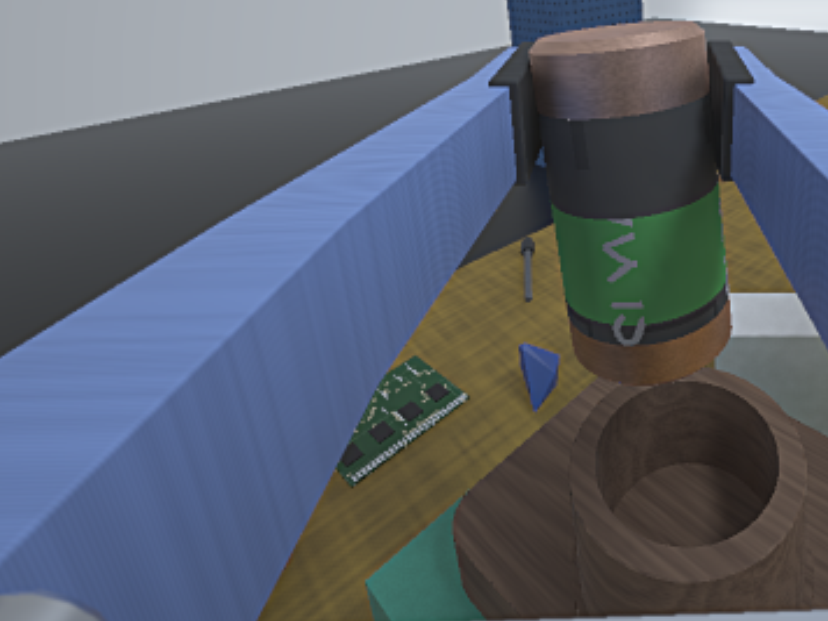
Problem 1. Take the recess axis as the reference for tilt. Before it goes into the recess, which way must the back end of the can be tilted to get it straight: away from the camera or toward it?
The back end must be tilted 4° toward the camera.
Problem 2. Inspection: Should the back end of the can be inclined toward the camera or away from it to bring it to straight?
The back end should be inclined 4° toward the camera.
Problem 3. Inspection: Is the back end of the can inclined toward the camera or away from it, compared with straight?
The back end is inclined 4° away from the camera.
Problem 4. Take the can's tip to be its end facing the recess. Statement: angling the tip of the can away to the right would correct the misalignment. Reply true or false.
false
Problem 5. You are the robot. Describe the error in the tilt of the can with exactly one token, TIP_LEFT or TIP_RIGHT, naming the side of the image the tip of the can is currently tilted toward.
TIP_RIGHT
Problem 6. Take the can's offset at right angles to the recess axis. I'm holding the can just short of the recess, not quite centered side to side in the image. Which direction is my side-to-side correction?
Rightward.
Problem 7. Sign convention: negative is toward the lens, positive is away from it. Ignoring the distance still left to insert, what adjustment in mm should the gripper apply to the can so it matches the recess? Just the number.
1
